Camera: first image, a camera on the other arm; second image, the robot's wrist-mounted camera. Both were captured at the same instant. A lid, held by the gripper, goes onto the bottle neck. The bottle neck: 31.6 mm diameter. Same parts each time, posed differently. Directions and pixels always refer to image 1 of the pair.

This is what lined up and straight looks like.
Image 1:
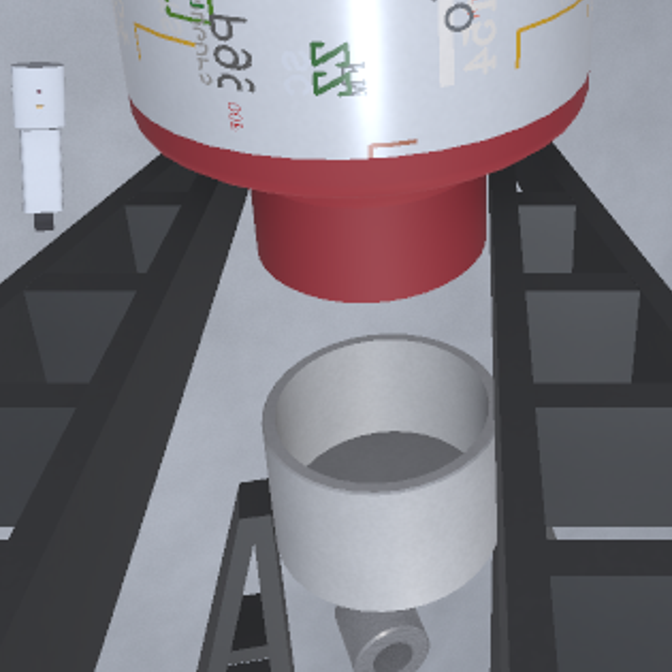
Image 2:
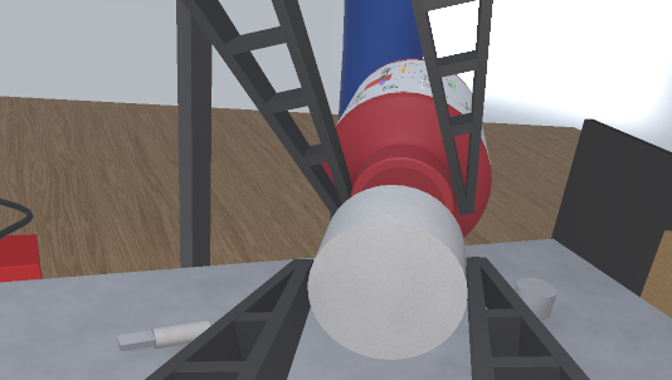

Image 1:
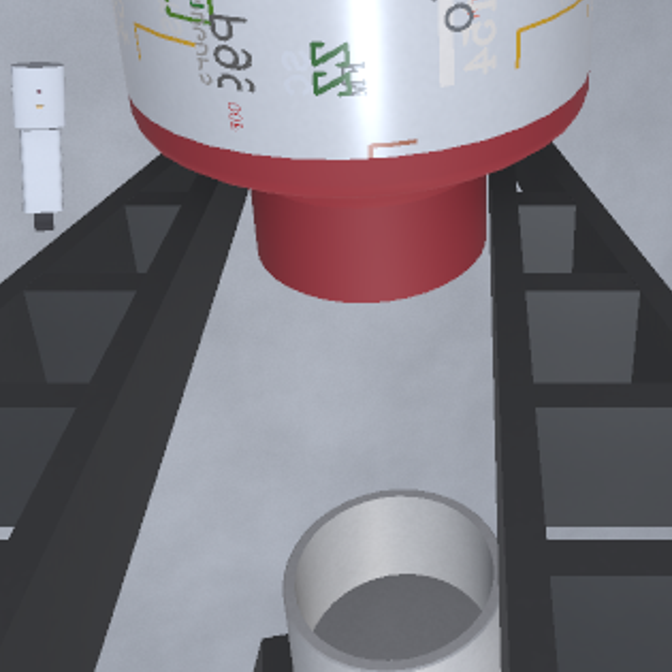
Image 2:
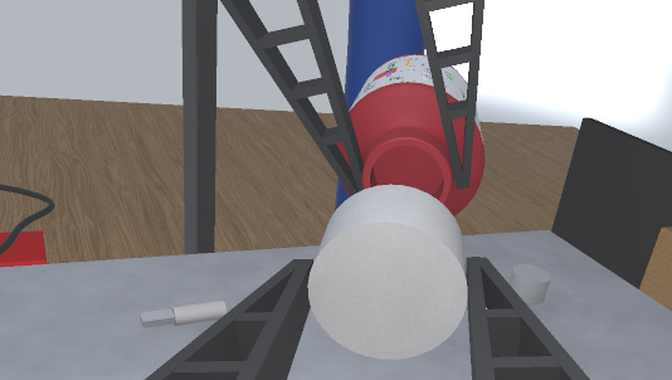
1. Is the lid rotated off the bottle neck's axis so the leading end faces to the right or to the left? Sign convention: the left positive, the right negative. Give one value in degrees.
1

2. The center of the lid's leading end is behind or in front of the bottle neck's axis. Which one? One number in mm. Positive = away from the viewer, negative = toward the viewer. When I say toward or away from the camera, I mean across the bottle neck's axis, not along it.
-3.1

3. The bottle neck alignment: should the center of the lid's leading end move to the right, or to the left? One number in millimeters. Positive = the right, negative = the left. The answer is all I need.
-0.4

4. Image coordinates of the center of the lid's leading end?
(394, 571)

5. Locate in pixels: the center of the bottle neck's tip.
(373, 239)

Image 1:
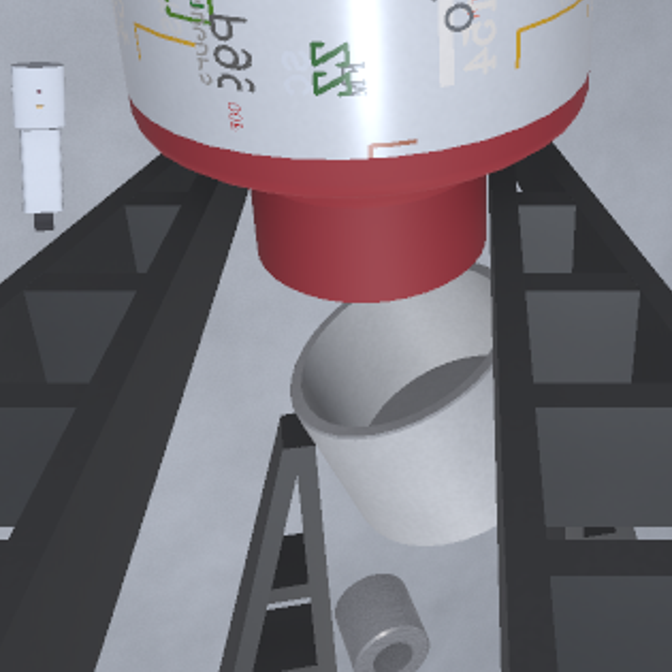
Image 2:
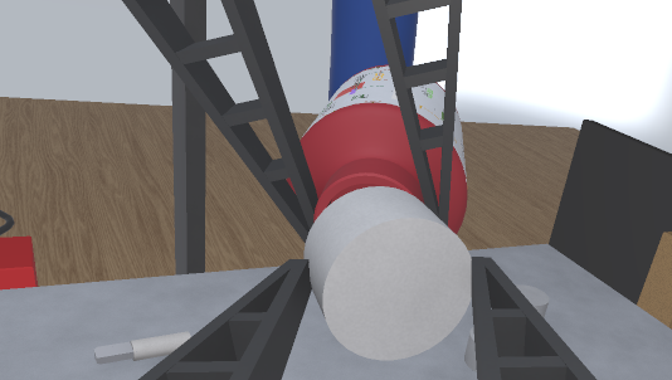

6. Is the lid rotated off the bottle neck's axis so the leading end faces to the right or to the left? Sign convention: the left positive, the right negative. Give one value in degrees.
22

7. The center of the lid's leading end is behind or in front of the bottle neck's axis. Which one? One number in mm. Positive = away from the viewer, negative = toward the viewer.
0.1

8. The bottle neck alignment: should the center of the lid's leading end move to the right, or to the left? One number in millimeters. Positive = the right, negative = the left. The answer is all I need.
-3.2

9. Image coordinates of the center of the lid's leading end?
(400, 341)

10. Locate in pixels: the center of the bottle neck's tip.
(373, 239)
